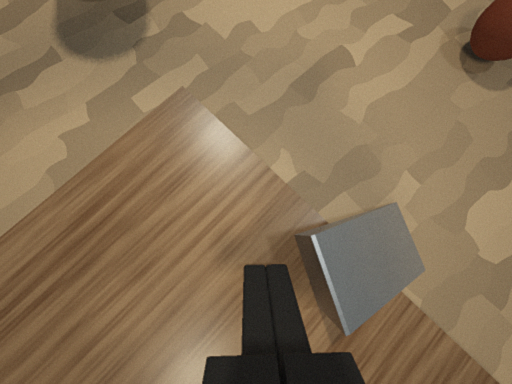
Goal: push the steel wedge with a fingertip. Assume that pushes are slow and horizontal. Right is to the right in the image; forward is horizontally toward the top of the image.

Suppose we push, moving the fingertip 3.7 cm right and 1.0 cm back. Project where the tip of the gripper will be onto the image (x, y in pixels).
[327, 291]

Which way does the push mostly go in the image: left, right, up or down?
right

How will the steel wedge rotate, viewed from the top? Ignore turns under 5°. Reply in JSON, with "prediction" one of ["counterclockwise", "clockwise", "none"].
{"prediction": "counterclockwise"}

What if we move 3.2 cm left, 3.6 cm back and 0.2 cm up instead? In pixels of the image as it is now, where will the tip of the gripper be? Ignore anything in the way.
[208, 343]

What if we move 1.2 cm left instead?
[244, 274]

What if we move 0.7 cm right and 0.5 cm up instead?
[277, 275]
